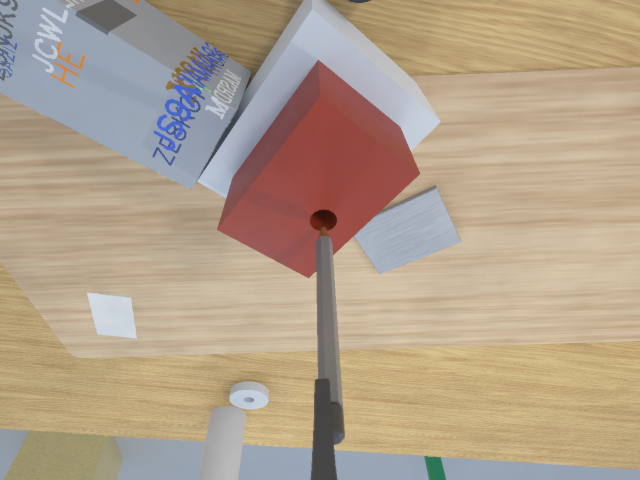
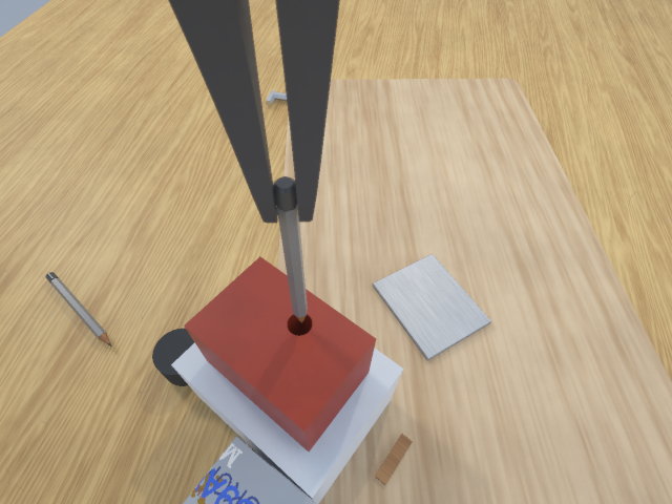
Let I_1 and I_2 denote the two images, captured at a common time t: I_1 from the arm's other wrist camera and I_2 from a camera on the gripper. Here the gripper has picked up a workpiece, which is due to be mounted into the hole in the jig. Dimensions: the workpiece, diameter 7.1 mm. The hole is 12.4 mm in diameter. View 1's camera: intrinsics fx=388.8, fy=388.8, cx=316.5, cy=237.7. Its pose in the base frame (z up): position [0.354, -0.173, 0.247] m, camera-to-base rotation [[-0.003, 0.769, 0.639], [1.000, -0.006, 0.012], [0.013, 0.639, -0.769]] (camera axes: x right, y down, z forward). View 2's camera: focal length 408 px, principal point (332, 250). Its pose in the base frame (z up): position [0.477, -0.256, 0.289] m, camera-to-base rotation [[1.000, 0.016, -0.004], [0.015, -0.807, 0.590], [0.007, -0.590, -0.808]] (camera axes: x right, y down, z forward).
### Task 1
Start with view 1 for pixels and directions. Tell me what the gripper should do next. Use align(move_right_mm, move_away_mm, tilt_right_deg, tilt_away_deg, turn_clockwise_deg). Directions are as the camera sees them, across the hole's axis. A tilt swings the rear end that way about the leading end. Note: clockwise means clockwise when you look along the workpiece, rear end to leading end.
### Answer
align(0.1, -1.1, 0, 0, 0)
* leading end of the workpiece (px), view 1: (323, 224)
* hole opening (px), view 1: (323, 220)
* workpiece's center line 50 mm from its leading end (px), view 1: (326, 312)
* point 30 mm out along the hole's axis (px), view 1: (325, 267)
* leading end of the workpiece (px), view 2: (301, 322)
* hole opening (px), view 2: (299, 323)
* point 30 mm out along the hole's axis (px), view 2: (295, 292)
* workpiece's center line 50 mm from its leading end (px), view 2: (294, 264)
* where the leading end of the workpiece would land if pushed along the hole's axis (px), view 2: (301, 324)
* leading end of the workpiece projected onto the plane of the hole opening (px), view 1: (323, 222)

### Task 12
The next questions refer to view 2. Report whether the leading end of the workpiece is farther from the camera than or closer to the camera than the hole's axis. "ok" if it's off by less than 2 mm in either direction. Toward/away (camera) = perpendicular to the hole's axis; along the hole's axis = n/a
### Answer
ok
